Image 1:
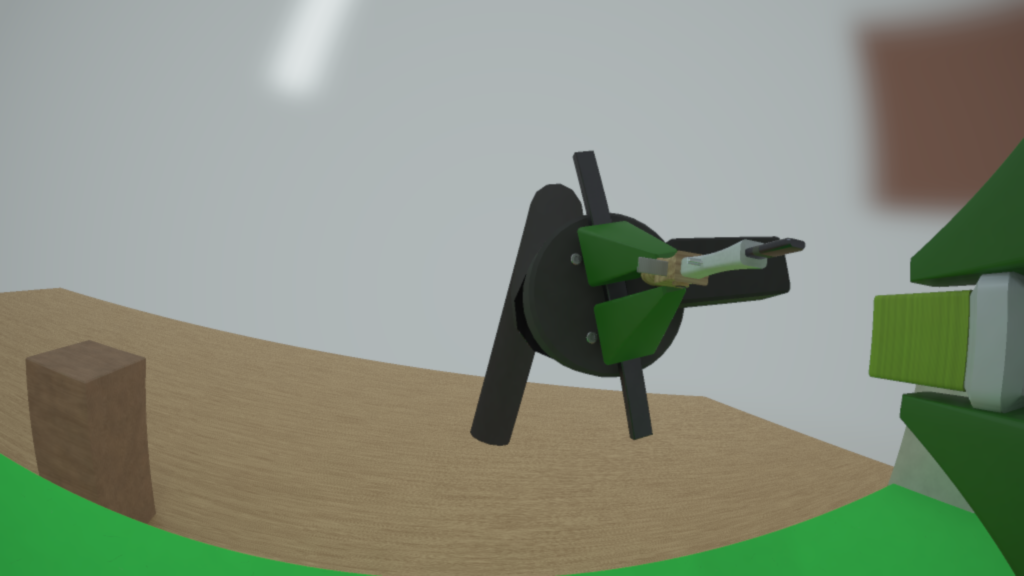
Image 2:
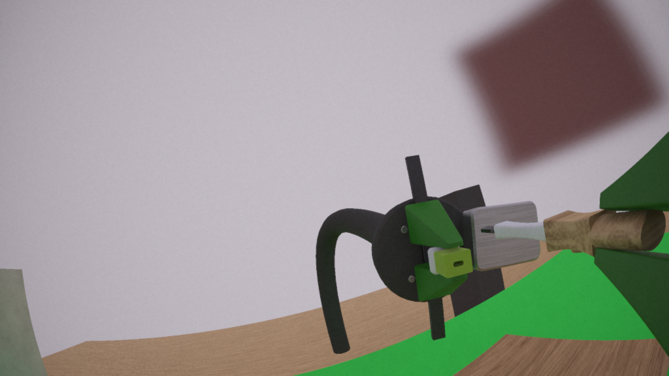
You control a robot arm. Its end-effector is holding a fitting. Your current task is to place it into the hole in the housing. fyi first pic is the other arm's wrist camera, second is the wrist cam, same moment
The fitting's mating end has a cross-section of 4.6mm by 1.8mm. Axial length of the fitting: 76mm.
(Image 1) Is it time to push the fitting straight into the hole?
No. Twist the fitting 3 deg clockwise, as seen from its tail end. Shift the fitting 16 mm toward the bottom of the picture and 4 mm away from the viewer. Then slide it straight in.

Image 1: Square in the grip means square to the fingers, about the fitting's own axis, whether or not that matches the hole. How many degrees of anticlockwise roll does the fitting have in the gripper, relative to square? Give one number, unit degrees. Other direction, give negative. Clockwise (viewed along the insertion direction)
18
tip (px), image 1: (798, 243)
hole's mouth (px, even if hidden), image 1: (898, 337)
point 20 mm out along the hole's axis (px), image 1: (815, 332)
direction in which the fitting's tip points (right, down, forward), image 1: [0.01, -0.05, -1.00]
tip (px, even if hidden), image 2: (484, 229)
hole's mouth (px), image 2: (458, 263)
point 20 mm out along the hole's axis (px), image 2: (476, 270)
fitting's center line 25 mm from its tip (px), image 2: (517, 230)
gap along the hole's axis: 18 mm
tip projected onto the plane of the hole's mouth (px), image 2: (467, 228)
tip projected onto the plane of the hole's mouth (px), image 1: (873, 225)

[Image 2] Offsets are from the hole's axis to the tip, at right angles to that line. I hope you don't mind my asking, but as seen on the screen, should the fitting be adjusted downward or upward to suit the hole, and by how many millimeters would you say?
Downward, 16 mm
